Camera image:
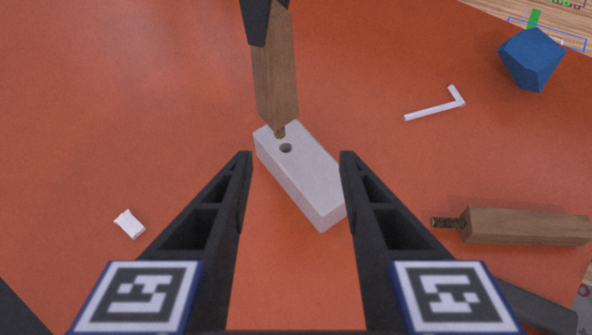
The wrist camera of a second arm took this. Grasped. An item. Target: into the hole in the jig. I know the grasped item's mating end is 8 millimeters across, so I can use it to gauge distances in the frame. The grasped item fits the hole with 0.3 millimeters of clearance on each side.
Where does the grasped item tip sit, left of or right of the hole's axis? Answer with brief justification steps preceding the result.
Bottom at (279, 134), hole at (286, 147)
Gap along the axis ≈ 11.4 mm
Pushed straight in, it lands at (280, 144)
Its miss has a component of 5.1 px left
Scale that way ≈ 1.41 px/mm
Offset = 5.1 / 1.41 = 3.6 mm
So: left

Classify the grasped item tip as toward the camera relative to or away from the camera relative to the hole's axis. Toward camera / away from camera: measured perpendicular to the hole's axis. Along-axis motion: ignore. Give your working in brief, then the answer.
Bottom at (279, 134), hole at (286, 147)
Gap along the axis ≈ 11.4 mm
Pushed straight in, it lands at (280, 144)
Its miss has a component of 3.4 px away from the camera
Scale that way ≈ 1.17 px/mm
Offset = 3.4 / 1.17 = 2.9 mm
So: away

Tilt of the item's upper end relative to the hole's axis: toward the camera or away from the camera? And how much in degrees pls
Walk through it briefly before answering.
If it were straight, the item would be seen about 35° from end-on
It's seen about 35° from end-on
Its upper end leans 35 - 35 = 0°
So: 0°

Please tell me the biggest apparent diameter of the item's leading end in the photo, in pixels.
11 px

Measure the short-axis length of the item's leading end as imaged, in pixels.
9 px

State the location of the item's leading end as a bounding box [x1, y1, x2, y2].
[274, 130, 285, 139]

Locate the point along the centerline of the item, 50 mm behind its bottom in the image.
(275, 85)

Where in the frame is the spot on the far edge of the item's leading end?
(279, 130)

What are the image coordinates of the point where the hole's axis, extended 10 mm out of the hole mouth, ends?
(285, 139)

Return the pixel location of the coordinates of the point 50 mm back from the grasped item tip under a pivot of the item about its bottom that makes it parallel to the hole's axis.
(275, 85)
